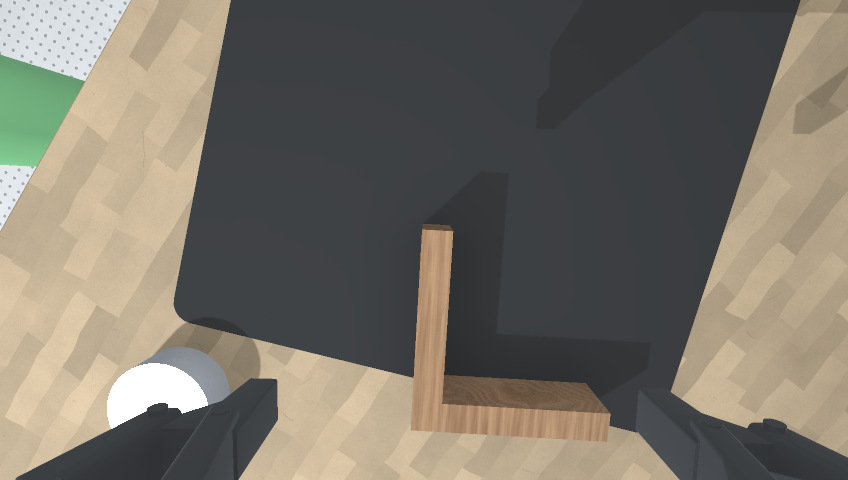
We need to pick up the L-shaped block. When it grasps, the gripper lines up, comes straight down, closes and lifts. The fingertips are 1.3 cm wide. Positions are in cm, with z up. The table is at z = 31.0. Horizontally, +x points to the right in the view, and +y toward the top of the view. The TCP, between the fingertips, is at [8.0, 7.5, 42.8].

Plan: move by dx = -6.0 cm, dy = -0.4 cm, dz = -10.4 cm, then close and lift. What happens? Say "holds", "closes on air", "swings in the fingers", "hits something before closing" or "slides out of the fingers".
hits something before closing

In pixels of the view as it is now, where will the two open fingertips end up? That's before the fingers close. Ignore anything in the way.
[231, 313] and [431, 318]
